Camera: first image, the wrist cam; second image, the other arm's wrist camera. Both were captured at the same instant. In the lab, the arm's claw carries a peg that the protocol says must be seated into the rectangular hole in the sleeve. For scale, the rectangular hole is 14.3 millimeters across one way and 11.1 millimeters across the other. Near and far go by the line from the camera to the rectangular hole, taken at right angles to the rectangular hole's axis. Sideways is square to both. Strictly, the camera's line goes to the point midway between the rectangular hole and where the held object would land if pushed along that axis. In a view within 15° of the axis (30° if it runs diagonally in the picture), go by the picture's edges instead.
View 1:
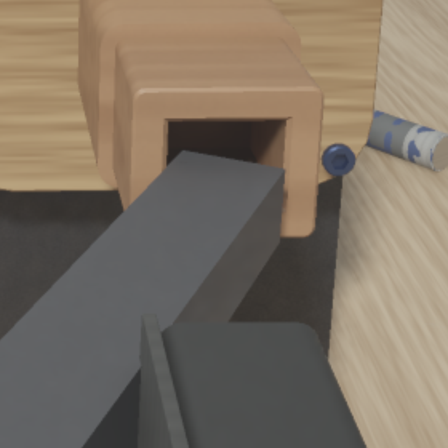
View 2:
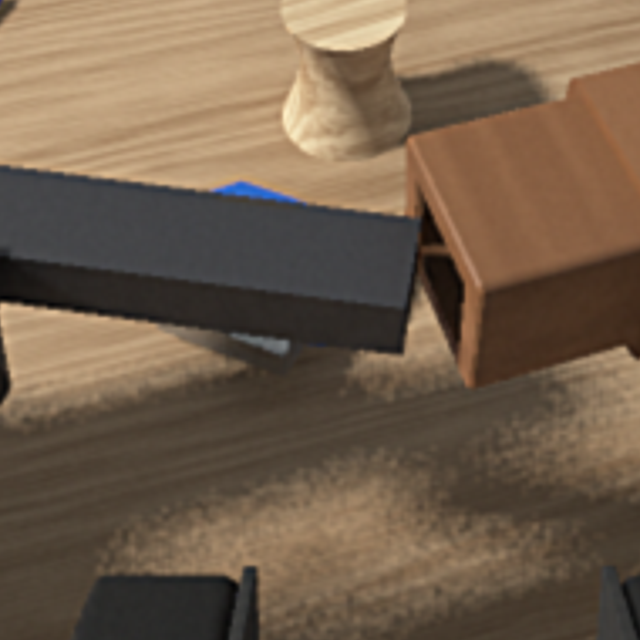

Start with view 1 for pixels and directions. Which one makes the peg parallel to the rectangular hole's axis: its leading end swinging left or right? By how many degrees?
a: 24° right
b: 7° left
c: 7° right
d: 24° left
d
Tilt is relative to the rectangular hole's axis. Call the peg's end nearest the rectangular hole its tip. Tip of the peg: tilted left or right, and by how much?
Right by 24°
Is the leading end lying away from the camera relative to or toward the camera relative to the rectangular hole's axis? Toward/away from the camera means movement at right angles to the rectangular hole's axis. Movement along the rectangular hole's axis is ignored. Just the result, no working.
away
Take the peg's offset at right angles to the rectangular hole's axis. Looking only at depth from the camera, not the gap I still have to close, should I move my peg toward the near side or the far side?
Toward the near side.
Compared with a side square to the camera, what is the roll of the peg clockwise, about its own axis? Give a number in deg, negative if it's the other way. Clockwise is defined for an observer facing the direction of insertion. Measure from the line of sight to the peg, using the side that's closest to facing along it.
-31
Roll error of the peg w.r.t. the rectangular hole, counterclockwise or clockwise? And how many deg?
1° clockwise
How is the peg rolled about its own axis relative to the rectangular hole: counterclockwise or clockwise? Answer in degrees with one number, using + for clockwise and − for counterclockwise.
+1
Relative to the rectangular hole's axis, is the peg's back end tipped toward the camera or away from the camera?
toward
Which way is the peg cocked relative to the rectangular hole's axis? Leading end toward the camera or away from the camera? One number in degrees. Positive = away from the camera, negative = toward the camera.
+13
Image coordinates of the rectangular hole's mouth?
x=226, y=165
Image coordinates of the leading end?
x=230, y=195
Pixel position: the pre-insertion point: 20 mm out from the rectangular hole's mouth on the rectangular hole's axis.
x=260, y=238
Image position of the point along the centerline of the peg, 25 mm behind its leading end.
x=162, y=282
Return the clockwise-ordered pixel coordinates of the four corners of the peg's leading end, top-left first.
x=182, y=150, x=285, y=168, x=279, y=242, x=178, y=221
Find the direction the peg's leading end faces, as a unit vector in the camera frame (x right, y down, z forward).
[0.44, -0.25, 0.86]
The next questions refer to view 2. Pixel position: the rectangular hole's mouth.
x=437, y=265
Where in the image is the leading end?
x=412, y=287
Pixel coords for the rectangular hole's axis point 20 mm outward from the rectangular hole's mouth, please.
x=263, y=311
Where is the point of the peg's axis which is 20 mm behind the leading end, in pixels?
x=236, y=264
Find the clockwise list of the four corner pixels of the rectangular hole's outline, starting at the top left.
x=417, y=185, x=463, y=284, x=458, y=344, x=415, y=248
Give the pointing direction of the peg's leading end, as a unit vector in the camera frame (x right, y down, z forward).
[0.99, 0.13, -0.06]
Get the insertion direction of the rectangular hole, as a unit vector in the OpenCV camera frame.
[0.95, -0.26, 0.20]
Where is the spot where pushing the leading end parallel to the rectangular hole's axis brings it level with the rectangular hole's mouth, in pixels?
x=437, y=280
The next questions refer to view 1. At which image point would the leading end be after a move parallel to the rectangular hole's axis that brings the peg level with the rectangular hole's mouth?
x=226, y=185
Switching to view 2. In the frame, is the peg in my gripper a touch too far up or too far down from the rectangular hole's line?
down
